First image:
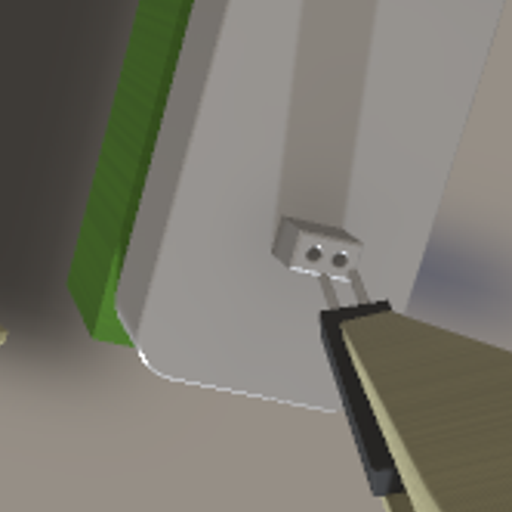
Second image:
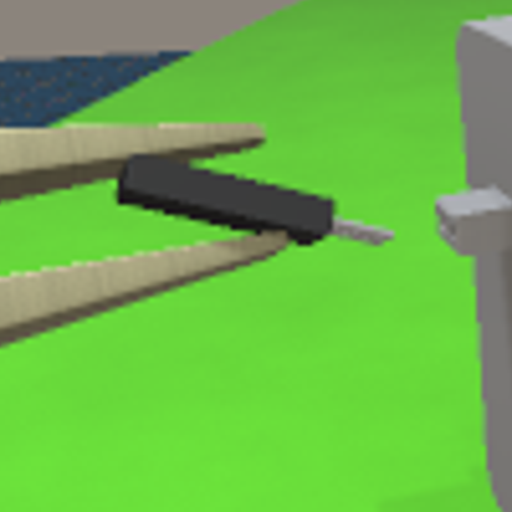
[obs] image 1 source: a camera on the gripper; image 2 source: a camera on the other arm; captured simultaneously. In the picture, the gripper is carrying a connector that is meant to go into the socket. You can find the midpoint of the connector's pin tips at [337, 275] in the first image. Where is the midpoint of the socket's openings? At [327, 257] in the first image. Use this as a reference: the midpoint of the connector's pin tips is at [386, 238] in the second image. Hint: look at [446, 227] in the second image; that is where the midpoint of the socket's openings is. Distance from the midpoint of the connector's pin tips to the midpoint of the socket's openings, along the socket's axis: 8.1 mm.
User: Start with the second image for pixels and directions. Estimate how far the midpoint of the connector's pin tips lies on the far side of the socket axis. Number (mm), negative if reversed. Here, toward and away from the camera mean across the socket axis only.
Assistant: -1
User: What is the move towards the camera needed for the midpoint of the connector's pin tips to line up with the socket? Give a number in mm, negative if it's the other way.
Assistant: -1
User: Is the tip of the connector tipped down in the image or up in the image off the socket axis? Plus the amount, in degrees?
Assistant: down, 21.8 degrees
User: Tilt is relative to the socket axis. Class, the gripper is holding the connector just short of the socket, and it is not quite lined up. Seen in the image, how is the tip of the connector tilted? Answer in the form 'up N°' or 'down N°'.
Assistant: down 21.8°
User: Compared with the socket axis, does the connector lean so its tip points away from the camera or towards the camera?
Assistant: away
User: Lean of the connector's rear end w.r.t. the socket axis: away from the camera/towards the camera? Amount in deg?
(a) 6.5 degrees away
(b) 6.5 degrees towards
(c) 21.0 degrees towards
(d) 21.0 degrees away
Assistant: b
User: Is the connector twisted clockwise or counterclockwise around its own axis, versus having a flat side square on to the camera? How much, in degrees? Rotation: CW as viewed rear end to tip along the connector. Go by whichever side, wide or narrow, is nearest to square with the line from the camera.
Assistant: Hard to tell from this view: probably between 8.0 degrees counterclockwise and 67.0 degrees counterclockwise. A closer look or another angle would help.
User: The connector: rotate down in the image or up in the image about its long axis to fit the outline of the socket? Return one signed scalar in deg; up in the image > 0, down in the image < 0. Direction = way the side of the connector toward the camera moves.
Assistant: -27.1
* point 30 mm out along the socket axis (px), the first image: [423, 332]
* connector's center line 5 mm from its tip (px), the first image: [347, 301]
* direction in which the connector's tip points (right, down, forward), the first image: [0.02, -0.59, 0.81]
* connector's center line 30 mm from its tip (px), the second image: [149, 183]
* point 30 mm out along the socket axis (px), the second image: [209, 267]
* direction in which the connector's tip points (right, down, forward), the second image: [0.96, 0.22, 0.19]
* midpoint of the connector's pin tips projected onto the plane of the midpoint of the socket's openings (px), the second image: [449, 227]
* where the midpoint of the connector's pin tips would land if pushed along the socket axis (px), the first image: [316, 257]
